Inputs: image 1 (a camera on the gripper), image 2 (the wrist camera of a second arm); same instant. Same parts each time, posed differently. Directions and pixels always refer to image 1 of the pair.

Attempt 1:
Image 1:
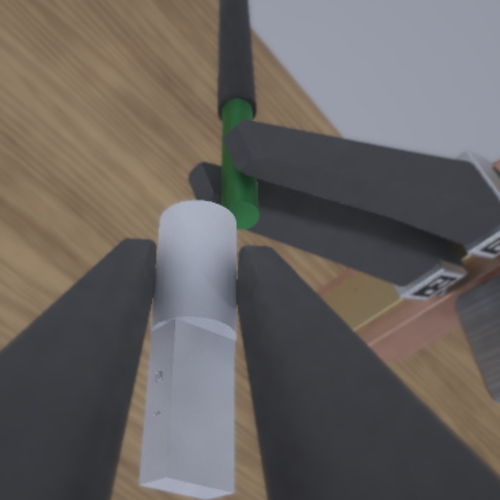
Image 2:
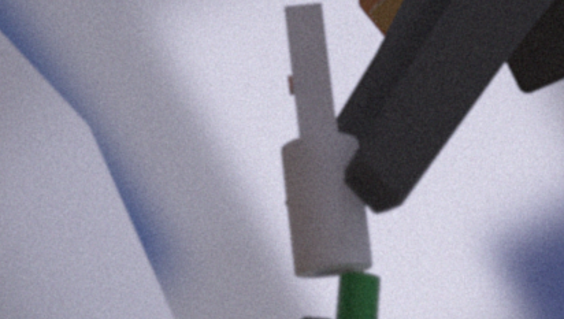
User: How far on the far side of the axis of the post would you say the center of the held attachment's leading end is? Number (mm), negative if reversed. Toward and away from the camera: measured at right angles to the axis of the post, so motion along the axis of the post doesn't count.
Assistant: -0.6

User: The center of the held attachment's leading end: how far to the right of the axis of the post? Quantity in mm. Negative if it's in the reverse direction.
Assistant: -8.3

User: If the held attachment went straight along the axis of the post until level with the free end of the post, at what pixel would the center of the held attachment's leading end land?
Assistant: (198, 213)

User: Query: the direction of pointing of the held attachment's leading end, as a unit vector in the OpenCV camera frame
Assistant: [0.05, -0.82, 0.58]

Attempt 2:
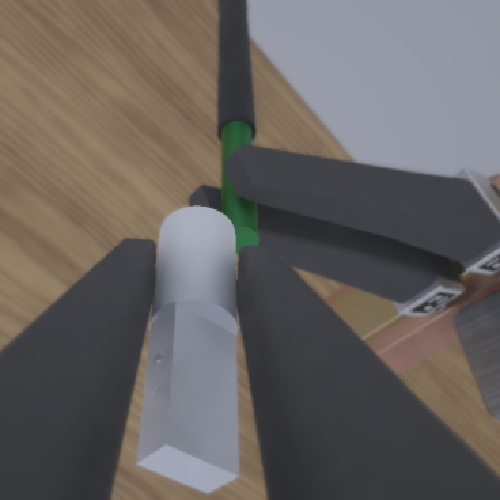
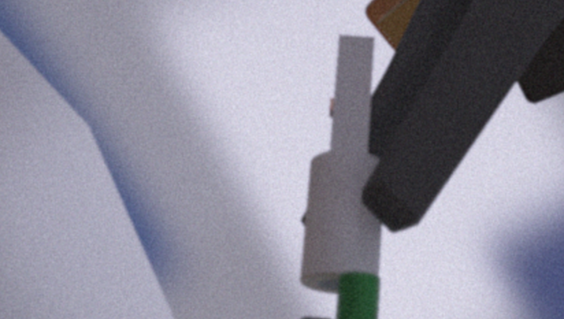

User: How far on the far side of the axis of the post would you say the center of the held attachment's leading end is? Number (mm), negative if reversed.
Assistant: -2.1

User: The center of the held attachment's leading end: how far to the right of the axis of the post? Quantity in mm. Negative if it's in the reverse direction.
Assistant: -8.5

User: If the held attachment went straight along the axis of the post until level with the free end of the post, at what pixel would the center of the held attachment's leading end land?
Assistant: (197, 232)

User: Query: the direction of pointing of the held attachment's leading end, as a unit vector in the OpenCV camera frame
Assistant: [0.05, -0.65, 0.75]
